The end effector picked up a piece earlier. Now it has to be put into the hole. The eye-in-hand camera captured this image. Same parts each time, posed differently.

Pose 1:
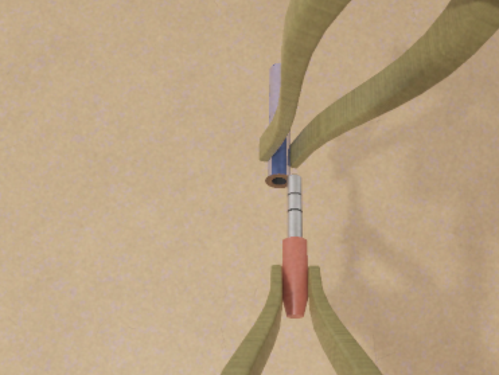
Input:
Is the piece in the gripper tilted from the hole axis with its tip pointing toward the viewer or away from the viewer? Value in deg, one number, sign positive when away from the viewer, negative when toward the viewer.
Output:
0
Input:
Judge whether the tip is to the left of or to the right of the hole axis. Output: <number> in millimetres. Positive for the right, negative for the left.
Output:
6.6
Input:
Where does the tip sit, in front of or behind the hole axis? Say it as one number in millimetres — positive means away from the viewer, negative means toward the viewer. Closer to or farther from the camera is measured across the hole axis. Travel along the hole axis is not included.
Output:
-4.0

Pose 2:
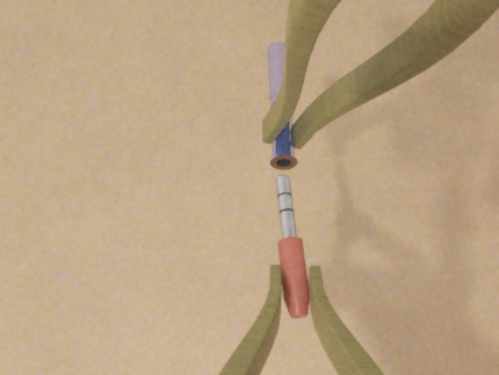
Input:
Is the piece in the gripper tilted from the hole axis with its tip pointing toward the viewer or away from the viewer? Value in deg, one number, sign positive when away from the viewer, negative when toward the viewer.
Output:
3
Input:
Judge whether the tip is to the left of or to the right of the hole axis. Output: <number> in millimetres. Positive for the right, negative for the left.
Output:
-1.1
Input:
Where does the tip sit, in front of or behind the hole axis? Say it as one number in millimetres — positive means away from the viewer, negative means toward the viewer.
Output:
-3.0

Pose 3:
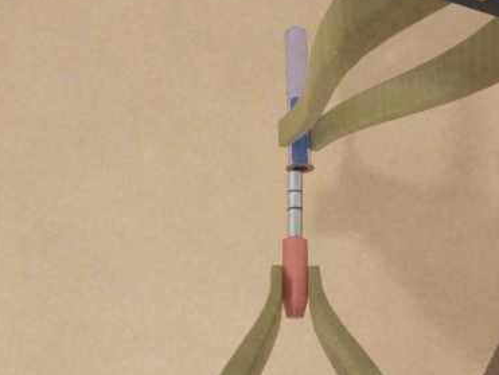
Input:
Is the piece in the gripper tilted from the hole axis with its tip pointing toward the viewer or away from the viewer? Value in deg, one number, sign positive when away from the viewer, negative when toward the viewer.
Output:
7
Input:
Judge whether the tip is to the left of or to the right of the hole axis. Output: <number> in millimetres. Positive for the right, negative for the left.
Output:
-2.3
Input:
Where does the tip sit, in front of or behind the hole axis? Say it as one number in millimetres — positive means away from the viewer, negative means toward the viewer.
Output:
-0.3

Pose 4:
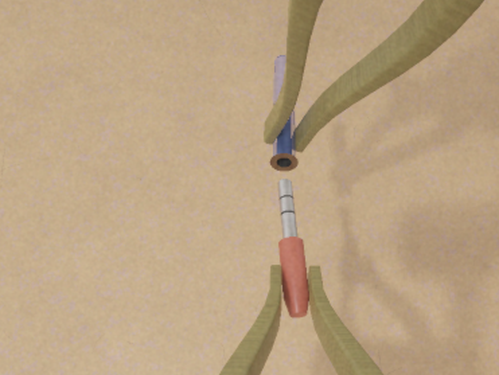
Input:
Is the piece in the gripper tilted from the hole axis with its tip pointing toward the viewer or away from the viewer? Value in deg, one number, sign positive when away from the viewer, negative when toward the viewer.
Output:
-1
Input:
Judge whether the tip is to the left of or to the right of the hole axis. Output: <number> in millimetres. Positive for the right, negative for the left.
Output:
0.2
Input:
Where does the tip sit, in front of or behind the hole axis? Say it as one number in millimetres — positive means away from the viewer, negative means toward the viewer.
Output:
3.8

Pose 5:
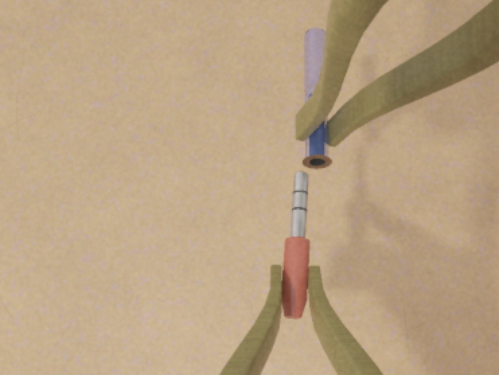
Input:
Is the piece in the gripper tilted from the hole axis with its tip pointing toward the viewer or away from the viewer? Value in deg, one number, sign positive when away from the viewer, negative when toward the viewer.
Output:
2
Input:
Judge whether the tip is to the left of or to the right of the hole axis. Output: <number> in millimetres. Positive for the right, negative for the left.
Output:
-6.5
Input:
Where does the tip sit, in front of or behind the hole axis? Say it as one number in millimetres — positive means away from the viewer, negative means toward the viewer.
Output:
5.4

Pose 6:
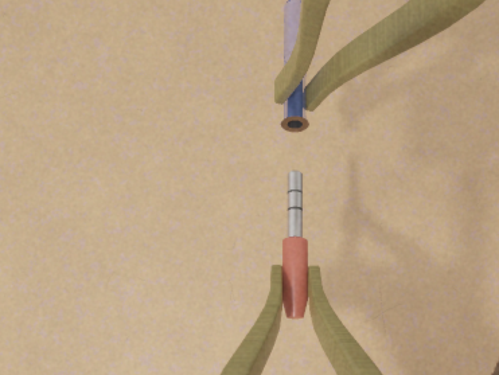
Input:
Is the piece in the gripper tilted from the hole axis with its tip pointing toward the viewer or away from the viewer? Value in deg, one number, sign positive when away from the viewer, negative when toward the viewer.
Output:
0
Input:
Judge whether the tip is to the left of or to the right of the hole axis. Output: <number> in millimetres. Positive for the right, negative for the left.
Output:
0.0
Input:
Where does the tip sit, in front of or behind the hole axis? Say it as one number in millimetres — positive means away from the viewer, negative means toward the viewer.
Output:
0.0

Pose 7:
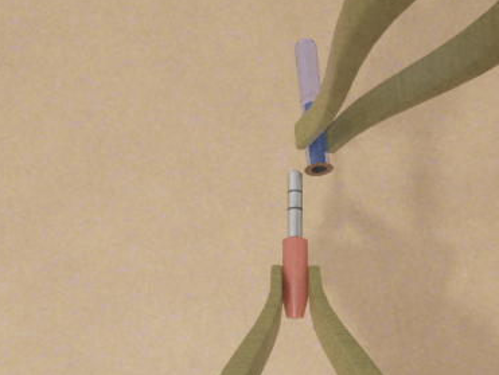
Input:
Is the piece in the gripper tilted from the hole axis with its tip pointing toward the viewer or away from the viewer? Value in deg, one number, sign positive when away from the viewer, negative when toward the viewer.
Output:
0
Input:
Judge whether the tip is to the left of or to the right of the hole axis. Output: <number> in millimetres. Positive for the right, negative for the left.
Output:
-10.1

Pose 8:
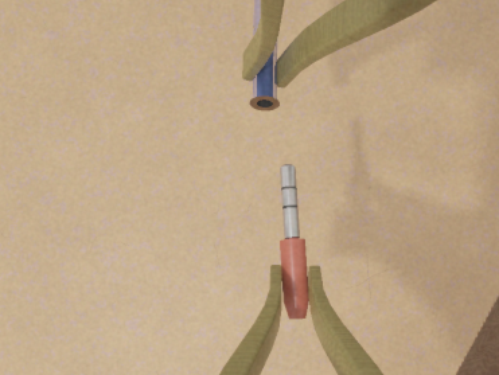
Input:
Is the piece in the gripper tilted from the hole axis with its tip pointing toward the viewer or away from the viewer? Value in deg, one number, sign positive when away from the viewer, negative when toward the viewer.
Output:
-4
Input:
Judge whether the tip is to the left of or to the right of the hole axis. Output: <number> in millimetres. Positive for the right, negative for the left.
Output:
9.3
